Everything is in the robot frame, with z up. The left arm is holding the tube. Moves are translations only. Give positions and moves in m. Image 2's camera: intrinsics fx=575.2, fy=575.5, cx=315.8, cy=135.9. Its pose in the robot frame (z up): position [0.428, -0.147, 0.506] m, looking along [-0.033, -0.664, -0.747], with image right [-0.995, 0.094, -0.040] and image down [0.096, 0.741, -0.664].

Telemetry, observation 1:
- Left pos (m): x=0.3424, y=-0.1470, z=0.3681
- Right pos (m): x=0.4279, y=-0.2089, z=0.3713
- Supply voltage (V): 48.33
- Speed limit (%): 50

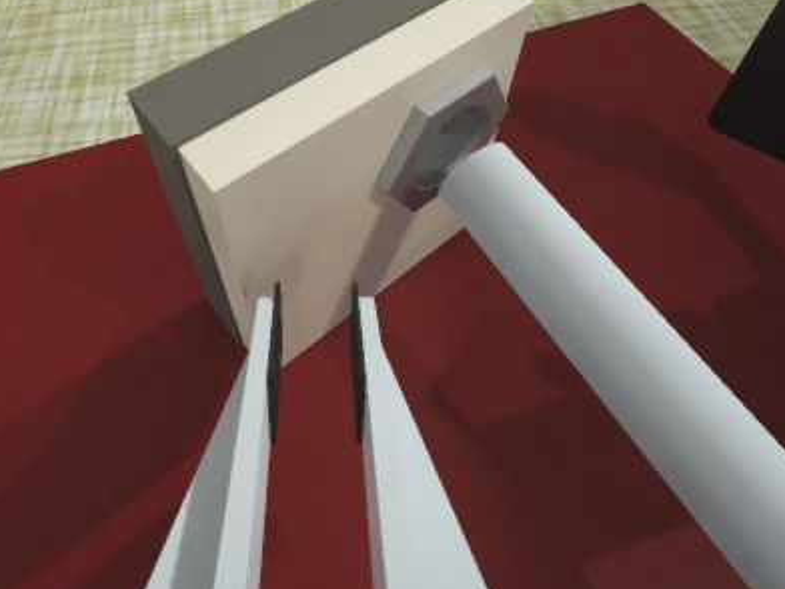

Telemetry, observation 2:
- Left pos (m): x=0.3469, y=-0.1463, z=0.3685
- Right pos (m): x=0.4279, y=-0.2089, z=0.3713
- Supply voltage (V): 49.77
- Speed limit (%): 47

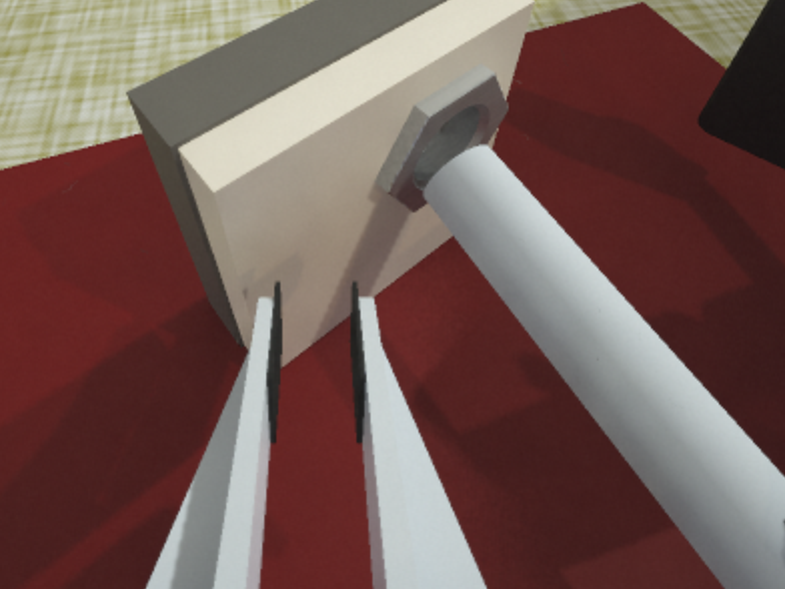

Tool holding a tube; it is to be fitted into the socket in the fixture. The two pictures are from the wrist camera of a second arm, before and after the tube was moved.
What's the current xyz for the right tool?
x=0.4279, y=-0.2089, z=0.3713
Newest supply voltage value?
49.77 V
